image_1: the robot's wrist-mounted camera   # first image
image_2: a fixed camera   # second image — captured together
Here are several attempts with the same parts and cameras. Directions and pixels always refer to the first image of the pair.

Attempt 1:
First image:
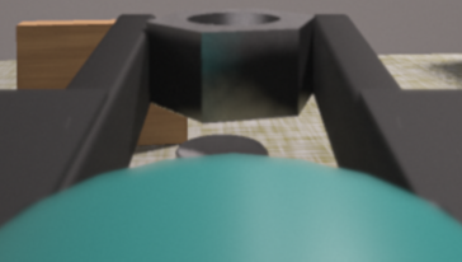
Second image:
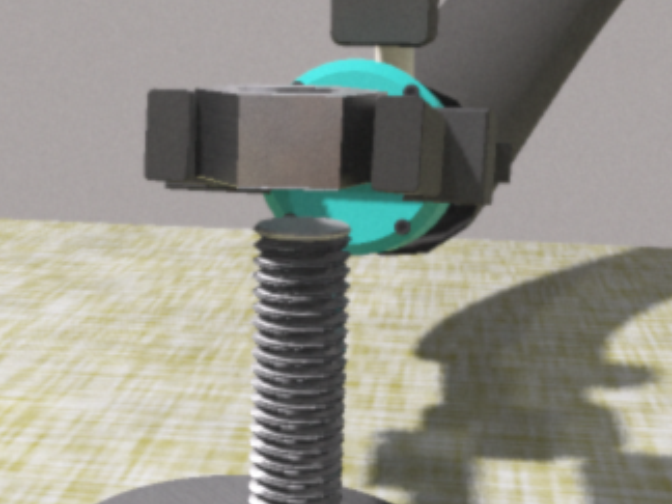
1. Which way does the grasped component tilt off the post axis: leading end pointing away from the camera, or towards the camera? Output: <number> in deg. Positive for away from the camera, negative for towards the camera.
1

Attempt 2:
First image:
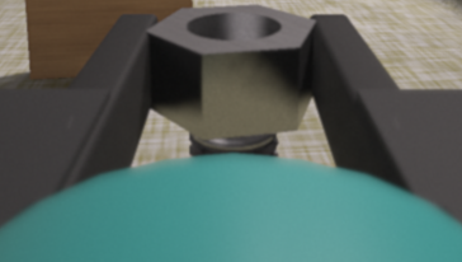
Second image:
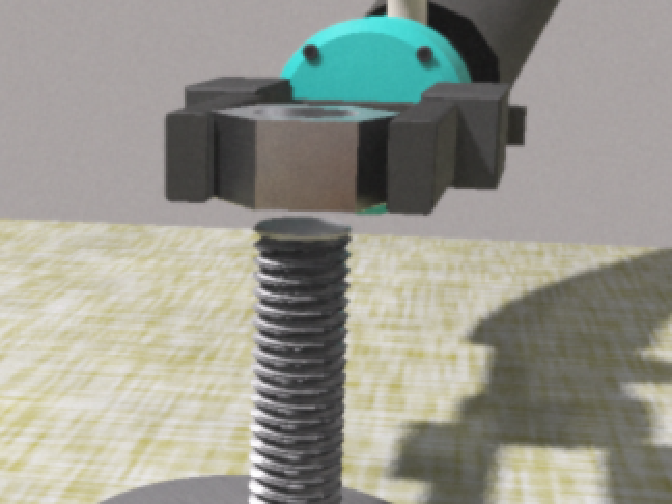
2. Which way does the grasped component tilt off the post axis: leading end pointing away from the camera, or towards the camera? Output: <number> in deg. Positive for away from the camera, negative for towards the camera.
0
